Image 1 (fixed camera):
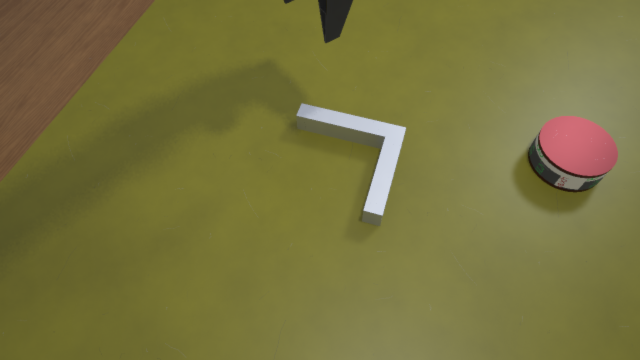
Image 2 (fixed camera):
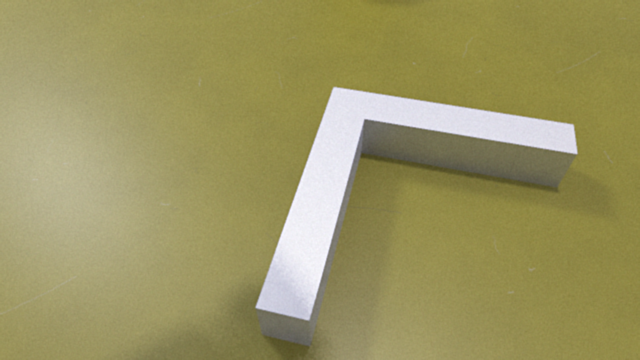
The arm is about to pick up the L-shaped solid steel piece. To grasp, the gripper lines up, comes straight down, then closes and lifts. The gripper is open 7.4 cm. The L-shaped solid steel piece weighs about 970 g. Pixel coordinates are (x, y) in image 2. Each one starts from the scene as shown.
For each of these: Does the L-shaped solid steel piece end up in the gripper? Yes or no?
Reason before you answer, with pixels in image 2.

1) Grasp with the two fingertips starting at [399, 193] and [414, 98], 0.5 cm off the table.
Way in: clear.
The fingers overlap it by 2.0 cm from their tips.
Width at the pads: 2.0 cm
Once gripped, the pads press on it head-on.
Weight: about 970 g
Center of mass: [388, 170], 3.1 cm horizontally from the middle of where it's gripped
The pads can hold that.
Answer: Yes

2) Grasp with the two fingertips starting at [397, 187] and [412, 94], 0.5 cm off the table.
Way in: clear.
The fingers overlap it by 2.0 cm from their tips.
Width at the pads: 2.0 cm
Once gripped, the pads press on it head-on.
Weight: about 970 g
Center of mass: [388, 170], 3.1 cm horizontally from the middle of where it's gripped
The pads can hold that.
Answer: Yes
